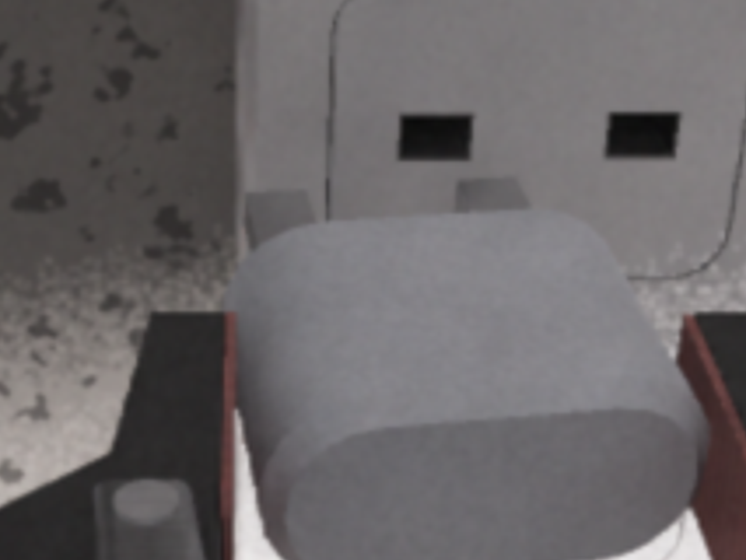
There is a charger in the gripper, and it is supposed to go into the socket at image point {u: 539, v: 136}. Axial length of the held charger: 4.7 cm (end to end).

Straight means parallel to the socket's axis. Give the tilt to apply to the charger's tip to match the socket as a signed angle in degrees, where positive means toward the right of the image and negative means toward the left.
+4°
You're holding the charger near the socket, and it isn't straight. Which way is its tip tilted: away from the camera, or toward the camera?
toward
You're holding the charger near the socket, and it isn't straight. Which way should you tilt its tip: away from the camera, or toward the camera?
away
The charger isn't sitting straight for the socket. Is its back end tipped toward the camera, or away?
Away
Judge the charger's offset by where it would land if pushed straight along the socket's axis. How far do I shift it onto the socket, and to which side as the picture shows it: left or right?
17.7 mm to the right
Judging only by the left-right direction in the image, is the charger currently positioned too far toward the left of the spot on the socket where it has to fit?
Yes
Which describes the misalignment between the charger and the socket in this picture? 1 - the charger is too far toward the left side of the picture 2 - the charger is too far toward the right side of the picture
1
